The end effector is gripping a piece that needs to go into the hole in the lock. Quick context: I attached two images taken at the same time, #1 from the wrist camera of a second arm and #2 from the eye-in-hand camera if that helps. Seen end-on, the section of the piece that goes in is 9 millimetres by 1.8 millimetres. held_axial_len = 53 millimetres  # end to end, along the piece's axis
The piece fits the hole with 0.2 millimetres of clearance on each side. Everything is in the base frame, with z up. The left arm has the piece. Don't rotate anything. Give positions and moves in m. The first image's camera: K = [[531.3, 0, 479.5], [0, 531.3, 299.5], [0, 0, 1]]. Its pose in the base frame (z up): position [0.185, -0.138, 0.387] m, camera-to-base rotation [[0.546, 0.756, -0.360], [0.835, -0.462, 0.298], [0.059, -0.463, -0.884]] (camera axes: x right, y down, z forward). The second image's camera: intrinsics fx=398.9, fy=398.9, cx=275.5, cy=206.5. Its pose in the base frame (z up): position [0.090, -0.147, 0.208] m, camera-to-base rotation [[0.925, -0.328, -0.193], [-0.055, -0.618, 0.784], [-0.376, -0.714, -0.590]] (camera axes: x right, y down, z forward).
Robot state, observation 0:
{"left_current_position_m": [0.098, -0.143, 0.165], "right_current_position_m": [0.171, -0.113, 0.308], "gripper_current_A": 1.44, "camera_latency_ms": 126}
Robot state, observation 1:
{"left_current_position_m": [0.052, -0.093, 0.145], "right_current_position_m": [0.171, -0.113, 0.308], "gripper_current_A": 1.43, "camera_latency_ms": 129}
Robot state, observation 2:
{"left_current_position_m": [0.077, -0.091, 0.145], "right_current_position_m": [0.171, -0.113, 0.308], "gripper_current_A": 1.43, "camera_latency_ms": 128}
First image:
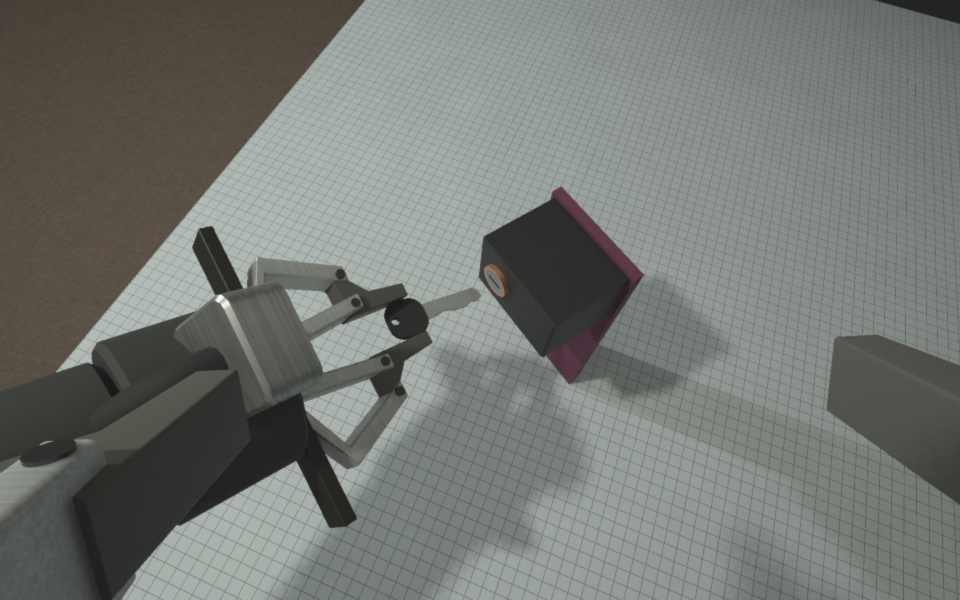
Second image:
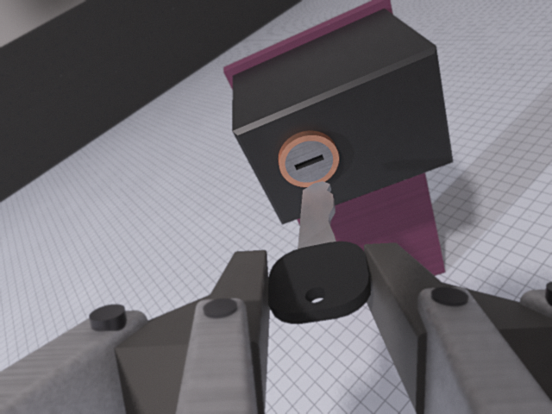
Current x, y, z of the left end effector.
[0.077, -0.091, 0.145]

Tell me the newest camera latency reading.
128 ms

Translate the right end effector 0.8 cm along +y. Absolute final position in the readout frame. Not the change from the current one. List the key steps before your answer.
Now at [0.171, -0.113, 0.308]
Move by [0.000, 0.008, 0.000]
x: 0.171 + 0.000 = 0.171
y: -0.113 + 0.008 = -0.105
z: 0.308 + 0.000 = 0.308
Answer: [0.171, -0.105, 0.308]
